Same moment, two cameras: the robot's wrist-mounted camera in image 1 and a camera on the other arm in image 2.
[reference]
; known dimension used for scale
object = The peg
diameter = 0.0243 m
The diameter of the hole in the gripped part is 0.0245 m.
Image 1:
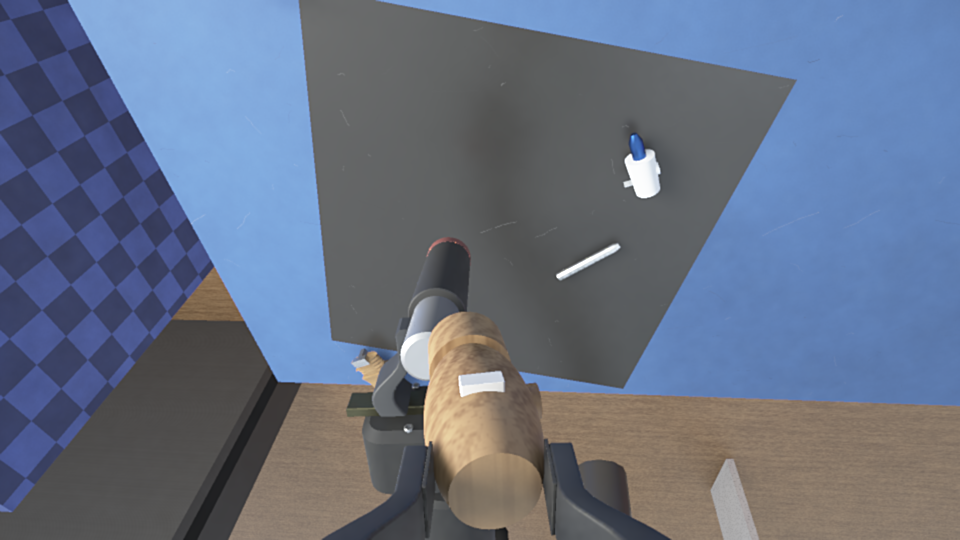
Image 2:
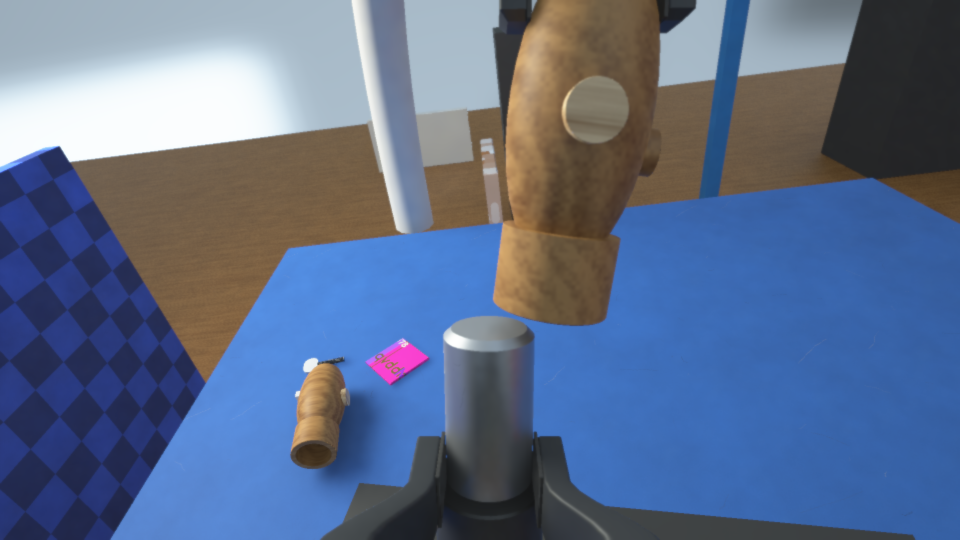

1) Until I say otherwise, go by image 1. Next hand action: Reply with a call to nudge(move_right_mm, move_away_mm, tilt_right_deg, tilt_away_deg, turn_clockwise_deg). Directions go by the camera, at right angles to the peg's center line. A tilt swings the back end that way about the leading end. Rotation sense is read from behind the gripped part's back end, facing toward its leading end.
nudge(-15.1, 10.6, -7, 1, 0)
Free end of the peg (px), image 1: (427, 359)
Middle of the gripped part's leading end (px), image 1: (465, 345)
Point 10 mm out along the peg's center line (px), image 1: (425, 371)
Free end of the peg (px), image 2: (488, 327)
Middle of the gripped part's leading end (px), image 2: (548, 306)
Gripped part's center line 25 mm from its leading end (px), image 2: (562, 217)
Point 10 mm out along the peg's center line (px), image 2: (488, 290)
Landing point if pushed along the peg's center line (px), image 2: (548, 318)
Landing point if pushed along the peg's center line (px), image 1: (465, 342)
